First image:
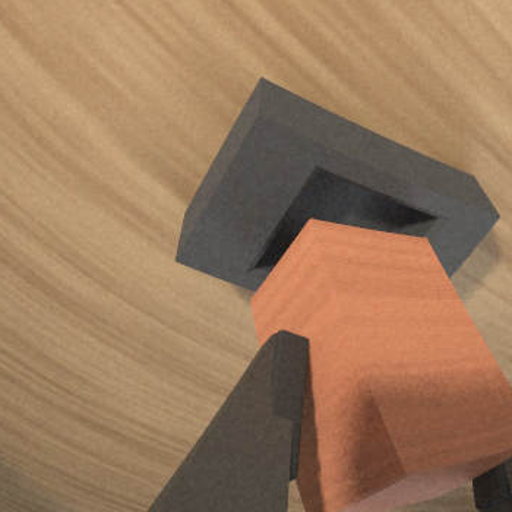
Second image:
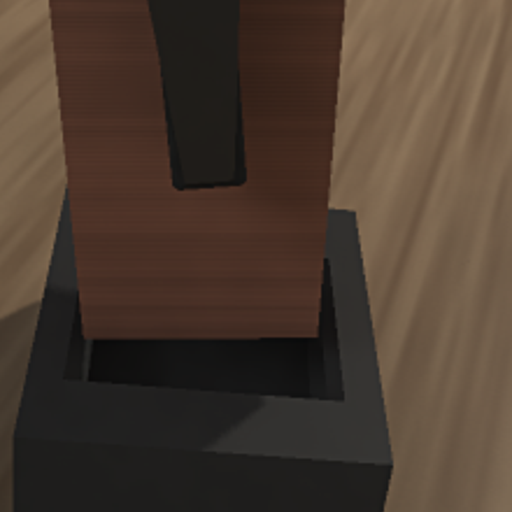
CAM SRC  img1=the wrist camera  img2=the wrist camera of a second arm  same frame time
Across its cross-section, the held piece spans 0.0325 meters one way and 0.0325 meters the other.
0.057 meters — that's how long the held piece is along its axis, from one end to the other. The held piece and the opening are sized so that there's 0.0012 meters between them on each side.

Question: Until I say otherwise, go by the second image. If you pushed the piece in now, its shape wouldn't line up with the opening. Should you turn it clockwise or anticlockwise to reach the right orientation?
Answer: Turn it clockwise.
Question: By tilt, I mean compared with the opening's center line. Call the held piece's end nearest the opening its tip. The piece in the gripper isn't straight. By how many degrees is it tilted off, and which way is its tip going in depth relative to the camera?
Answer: 12°, tip away from the camera
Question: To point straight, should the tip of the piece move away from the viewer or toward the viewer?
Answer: toward
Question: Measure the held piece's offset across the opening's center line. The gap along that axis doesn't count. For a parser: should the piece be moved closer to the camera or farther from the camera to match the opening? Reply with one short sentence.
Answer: It should be moved closer to the camera.
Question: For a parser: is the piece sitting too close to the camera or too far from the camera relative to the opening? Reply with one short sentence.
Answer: It is too far from the camera.
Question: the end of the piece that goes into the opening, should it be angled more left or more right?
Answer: left
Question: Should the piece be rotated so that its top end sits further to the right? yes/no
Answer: yes
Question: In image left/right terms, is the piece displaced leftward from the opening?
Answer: Yes
